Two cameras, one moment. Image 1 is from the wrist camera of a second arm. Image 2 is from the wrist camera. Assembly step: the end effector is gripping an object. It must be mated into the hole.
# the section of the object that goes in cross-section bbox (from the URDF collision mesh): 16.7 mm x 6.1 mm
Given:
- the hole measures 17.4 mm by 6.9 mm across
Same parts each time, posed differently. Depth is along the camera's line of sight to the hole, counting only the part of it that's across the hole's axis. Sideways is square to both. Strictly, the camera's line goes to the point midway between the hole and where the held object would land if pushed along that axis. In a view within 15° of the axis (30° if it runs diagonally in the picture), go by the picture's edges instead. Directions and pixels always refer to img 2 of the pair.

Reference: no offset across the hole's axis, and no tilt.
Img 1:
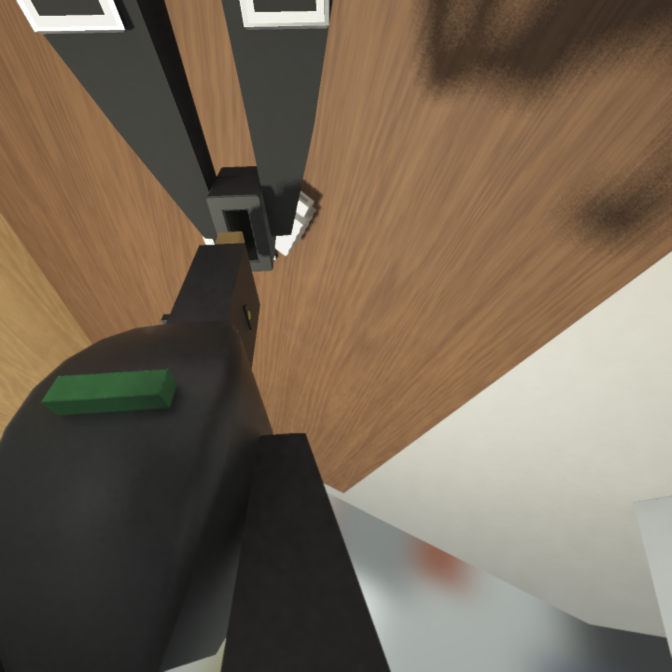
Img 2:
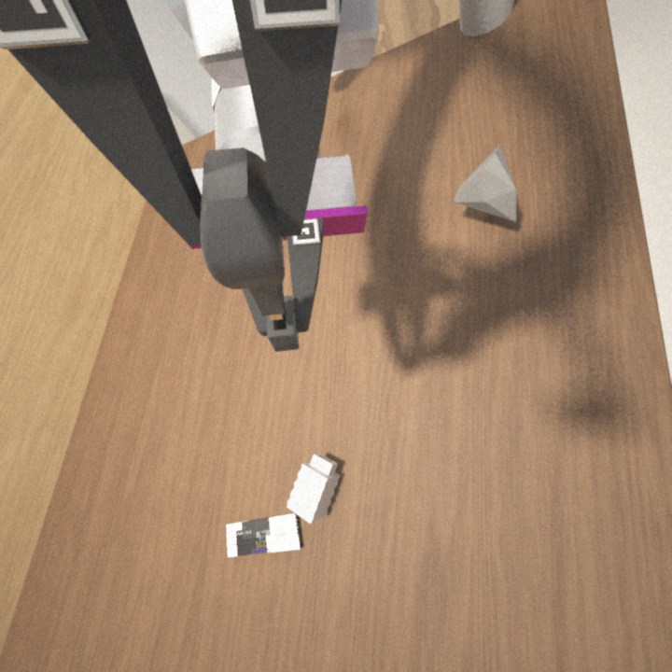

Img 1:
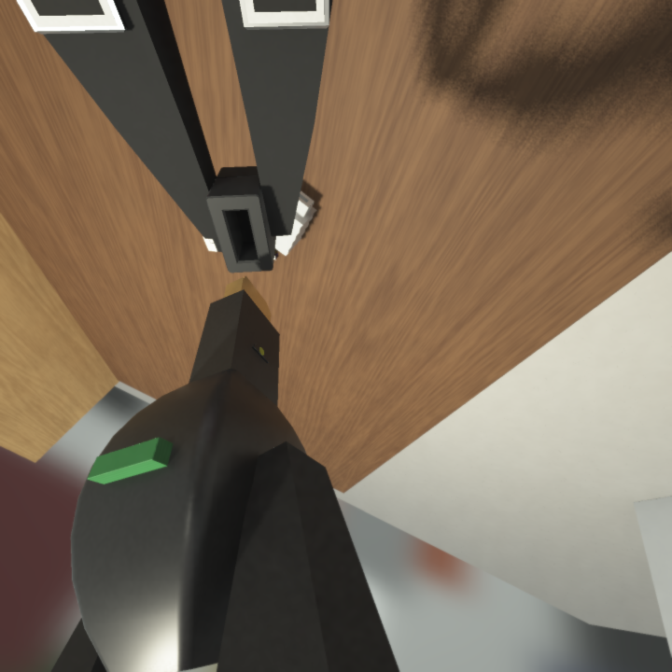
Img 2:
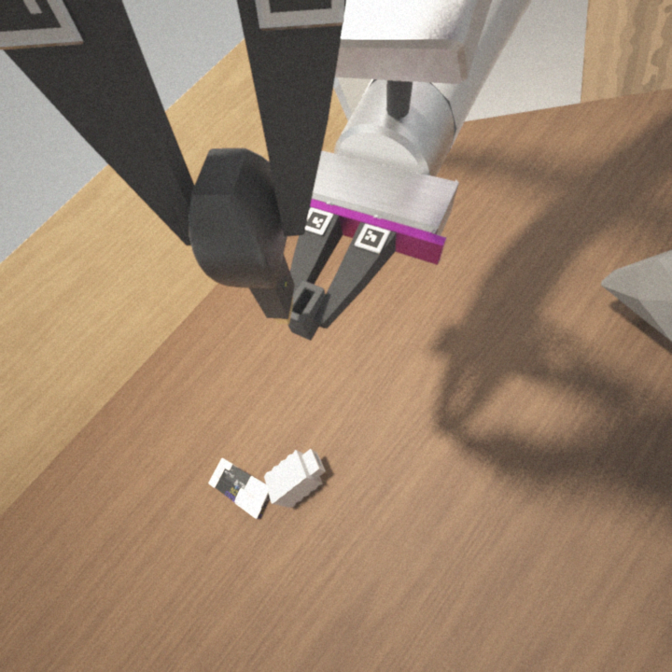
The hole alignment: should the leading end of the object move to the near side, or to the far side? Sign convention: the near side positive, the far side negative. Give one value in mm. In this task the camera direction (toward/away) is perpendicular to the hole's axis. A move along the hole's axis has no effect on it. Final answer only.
-10.0
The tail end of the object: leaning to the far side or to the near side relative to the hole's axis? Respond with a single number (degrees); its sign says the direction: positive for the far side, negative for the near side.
-1
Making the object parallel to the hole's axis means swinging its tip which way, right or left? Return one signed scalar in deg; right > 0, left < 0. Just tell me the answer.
1
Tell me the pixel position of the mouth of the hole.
[303, 300]

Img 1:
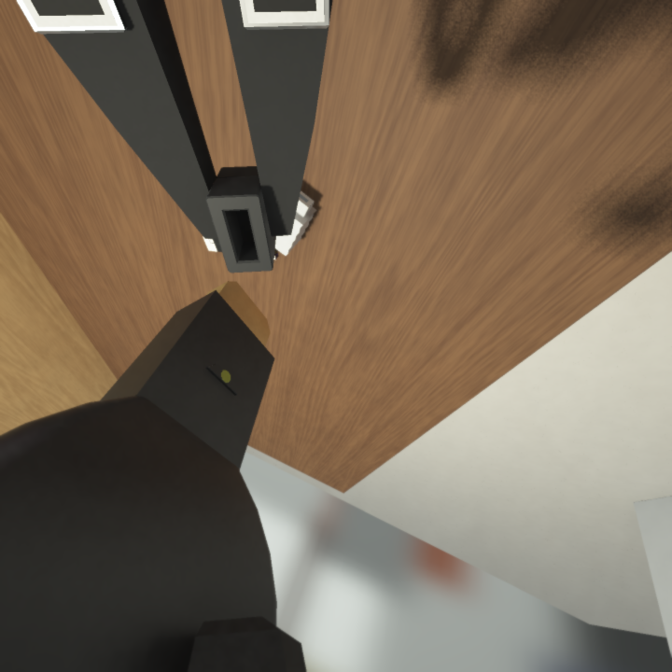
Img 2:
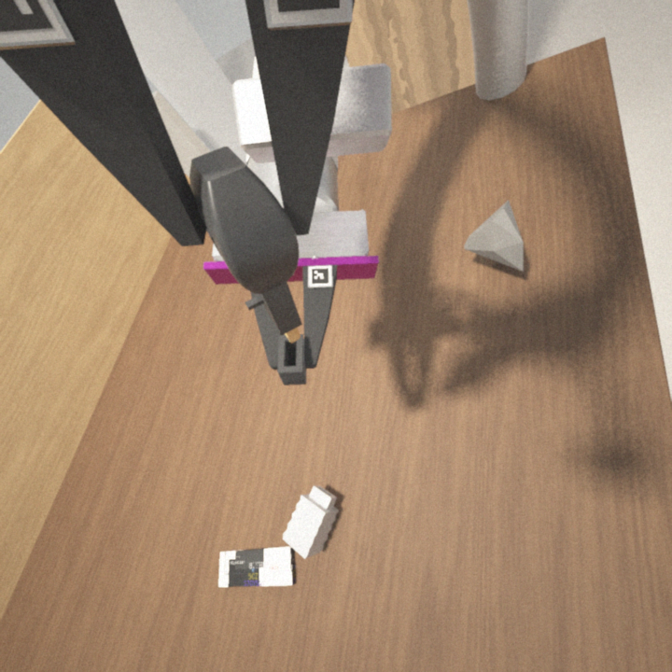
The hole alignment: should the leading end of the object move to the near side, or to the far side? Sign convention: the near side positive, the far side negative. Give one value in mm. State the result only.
-3.4
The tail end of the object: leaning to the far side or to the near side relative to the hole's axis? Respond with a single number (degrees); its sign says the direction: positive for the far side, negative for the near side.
12
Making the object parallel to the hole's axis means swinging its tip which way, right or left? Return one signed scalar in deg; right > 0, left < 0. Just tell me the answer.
-4
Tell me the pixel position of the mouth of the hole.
[290, 352]

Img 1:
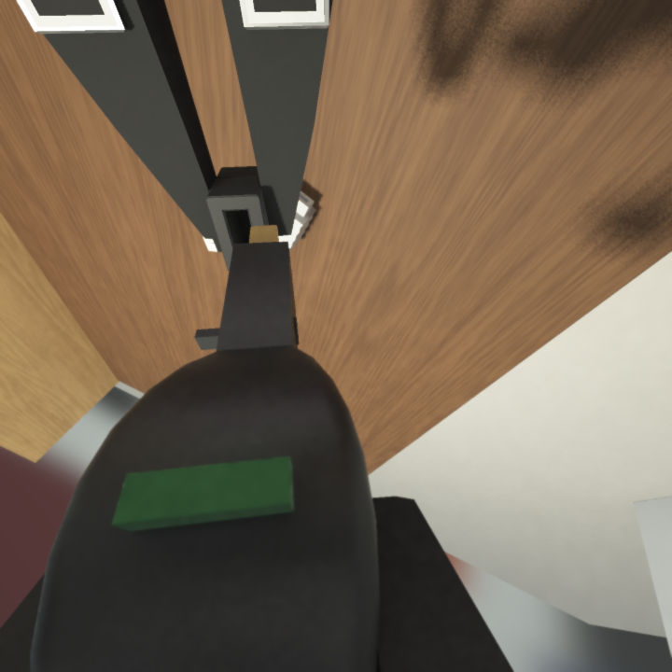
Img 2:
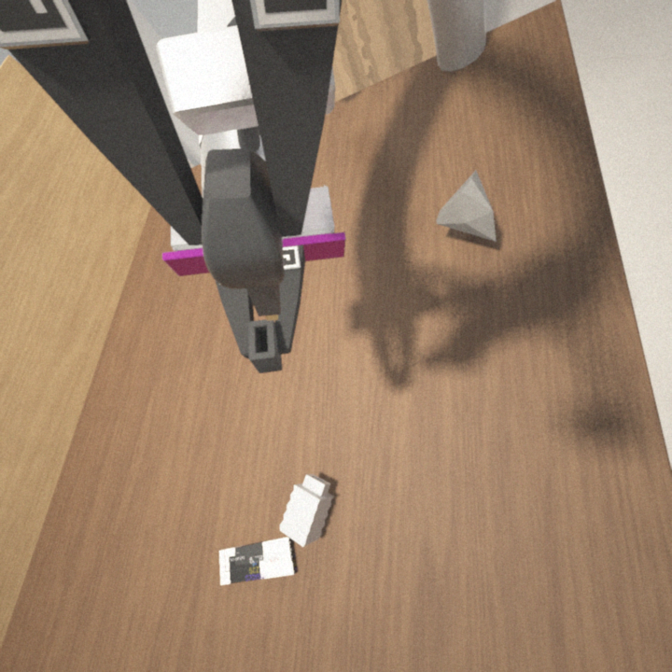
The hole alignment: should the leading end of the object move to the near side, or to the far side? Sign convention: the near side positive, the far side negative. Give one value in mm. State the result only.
3.4
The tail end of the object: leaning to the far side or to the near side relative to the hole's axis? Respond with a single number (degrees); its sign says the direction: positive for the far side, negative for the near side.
-4
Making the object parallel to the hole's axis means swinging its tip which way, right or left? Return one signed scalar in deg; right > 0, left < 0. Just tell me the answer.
1
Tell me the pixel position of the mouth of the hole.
[261, 338]

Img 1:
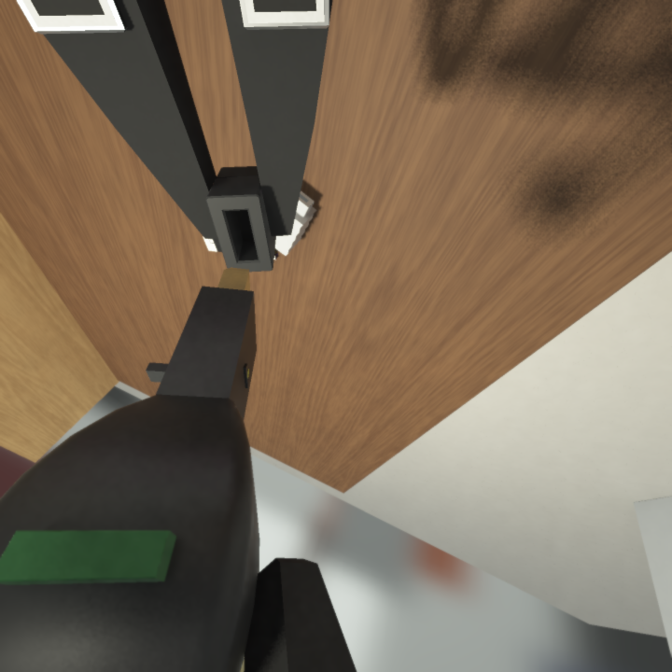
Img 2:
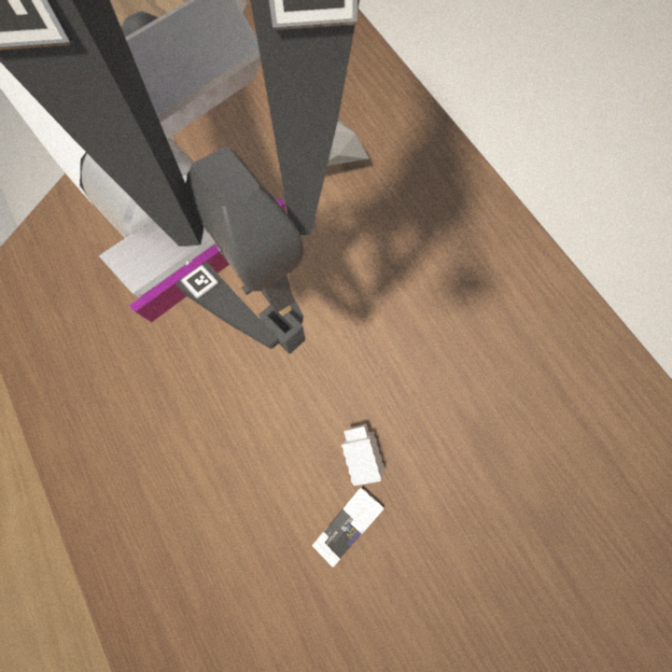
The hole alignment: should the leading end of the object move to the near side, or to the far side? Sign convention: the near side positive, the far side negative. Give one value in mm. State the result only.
-1.6
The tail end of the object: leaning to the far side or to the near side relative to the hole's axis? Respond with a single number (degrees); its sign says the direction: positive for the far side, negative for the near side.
-1
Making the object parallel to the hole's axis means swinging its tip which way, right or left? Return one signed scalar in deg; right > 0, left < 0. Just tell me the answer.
-2
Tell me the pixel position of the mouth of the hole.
[280, 320]
